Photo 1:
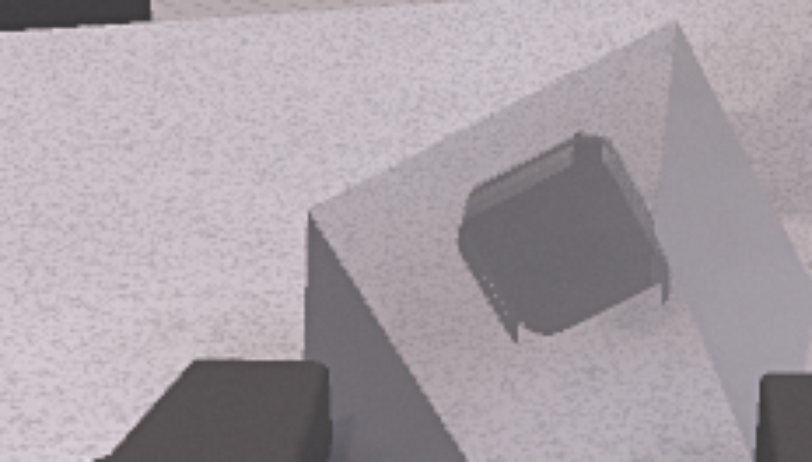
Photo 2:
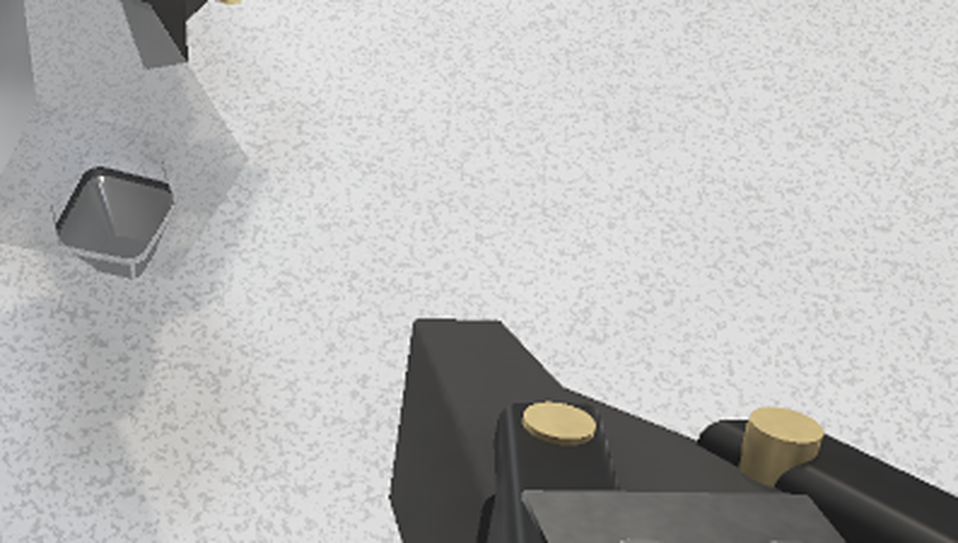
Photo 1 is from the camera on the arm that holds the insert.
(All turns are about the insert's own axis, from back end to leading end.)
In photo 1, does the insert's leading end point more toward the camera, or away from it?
away

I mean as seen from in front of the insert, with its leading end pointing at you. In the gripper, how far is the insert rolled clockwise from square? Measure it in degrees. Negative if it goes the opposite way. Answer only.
30

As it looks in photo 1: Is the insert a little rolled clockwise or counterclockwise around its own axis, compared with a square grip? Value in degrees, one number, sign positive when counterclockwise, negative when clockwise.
30
